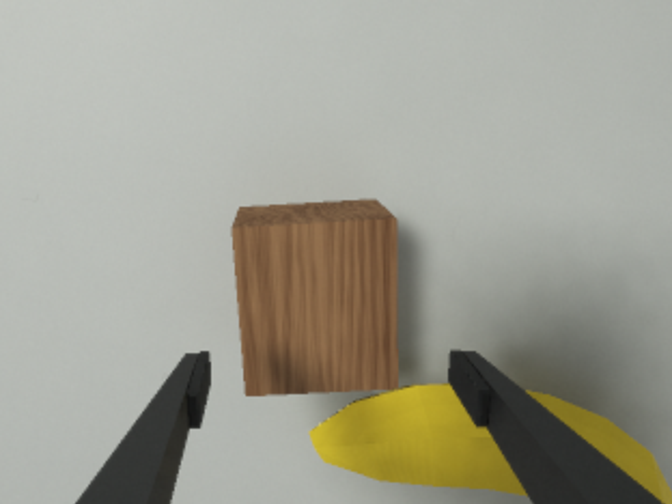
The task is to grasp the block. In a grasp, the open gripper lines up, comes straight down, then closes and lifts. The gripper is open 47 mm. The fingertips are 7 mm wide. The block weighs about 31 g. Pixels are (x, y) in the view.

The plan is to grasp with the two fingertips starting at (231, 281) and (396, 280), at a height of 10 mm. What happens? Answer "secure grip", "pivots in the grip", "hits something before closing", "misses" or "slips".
secure grip
